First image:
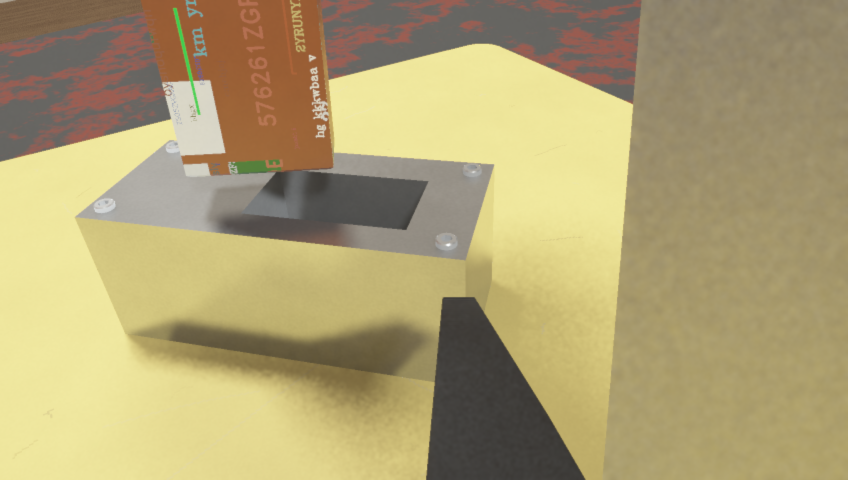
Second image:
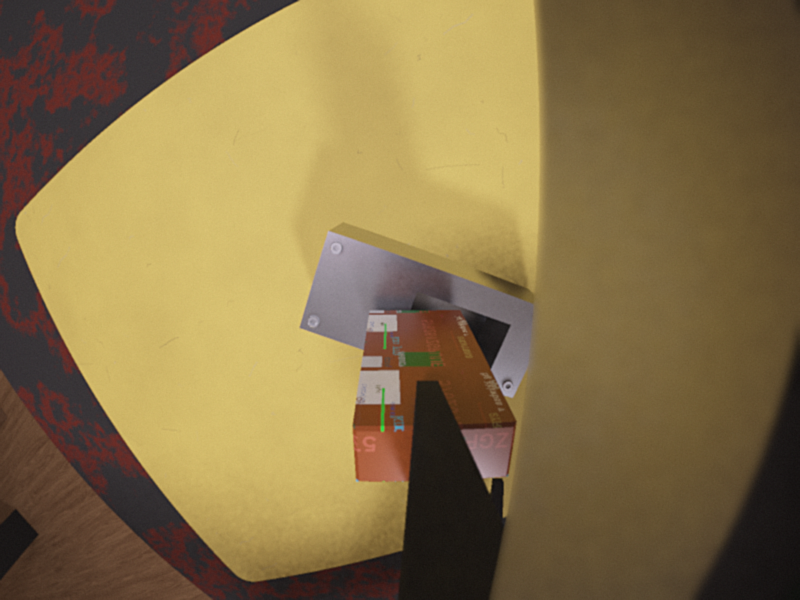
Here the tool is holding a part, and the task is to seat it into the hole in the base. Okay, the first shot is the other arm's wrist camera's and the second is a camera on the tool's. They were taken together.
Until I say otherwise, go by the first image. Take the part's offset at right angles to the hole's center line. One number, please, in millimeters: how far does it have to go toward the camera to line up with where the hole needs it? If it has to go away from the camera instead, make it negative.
+8.1 mm
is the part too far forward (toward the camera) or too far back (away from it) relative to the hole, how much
too far back, 8.1 mm
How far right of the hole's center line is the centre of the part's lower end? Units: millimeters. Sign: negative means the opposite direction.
-17.0
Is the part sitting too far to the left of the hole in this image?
Yes
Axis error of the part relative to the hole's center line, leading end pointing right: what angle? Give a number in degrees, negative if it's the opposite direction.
-2
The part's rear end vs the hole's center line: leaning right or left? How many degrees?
right, 2°
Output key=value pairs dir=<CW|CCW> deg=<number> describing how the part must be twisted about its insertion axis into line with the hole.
dir=CW deg=19
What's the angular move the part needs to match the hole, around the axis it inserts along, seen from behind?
19 degrees clockwise
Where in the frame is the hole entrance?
(337, 196)
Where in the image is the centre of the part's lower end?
(264, 159)
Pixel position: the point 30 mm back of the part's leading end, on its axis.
(244, 46)
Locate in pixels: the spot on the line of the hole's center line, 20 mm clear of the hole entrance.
(327, 127)
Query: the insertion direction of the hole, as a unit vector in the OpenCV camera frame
[0.05, 0.82, 0.58]
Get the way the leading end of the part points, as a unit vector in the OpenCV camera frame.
[0.01, 0.81, 0.58]
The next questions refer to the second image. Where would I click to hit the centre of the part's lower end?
(414, 328)
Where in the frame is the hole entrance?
(455, 333)
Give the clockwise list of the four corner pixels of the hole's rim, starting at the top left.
(417, 291), (511, 324), (490, 371), (398, 341)
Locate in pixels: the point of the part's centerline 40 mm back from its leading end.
(421, 370)
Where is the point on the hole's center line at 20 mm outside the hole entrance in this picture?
(460, 350)
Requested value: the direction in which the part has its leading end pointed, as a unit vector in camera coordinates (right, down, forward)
[-0.02, -0.29, 0.96]
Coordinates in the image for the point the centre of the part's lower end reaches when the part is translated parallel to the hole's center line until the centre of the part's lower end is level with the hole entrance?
(414, 320)
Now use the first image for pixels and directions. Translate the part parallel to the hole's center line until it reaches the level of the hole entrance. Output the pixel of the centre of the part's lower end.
(271, 192)
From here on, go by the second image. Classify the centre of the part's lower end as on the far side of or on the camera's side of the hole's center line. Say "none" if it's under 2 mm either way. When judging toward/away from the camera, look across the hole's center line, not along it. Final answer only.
camera's side
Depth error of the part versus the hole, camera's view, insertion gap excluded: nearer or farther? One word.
nearer
